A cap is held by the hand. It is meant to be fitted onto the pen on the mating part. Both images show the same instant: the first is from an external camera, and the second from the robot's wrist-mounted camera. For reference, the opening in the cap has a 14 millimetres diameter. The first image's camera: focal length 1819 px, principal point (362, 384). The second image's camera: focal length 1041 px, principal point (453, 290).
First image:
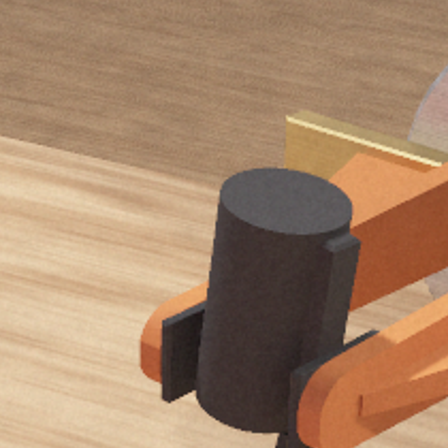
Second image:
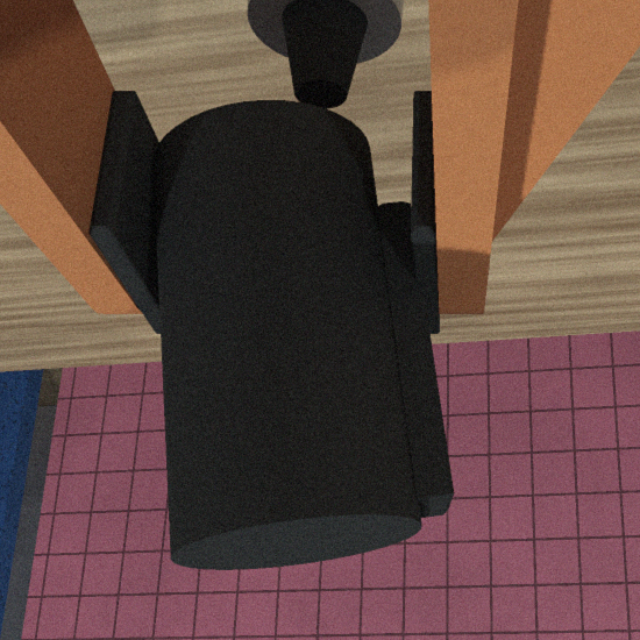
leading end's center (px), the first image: (257, 397)
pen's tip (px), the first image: (295, 428)
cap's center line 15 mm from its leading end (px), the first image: (271, 301)
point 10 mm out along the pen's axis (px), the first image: (296, 362)
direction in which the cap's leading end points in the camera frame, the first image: [-0.15, 0.82, 0.55]
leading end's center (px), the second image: (263, 158)
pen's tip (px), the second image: (320, 94)
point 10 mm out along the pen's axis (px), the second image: (313, 210)
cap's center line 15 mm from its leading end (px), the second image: (280, 337)
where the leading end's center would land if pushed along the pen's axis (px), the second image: (267, 112)
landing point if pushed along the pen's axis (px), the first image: (256, 425)

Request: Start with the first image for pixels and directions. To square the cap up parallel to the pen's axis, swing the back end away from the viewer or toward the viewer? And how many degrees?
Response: away, 5°

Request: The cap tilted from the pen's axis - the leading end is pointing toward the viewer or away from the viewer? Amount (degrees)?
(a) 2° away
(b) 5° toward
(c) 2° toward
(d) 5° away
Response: d

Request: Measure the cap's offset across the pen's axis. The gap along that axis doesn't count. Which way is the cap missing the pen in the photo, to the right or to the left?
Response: It's missing it to the left.

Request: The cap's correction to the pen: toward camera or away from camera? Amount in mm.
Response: Toward camera, 0.9 mm.

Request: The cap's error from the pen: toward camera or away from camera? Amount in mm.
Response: Away from camera, 0.9 mm.

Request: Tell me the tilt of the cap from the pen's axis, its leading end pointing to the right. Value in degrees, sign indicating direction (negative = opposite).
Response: -7
